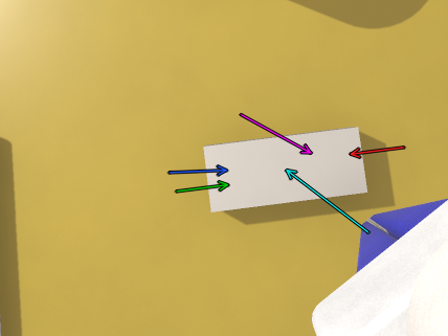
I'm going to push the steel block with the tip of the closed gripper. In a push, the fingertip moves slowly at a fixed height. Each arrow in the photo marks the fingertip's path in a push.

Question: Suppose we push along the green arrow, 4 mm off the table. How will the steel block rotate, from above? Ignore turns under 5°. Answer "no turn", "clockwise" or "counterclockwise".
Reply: no turn
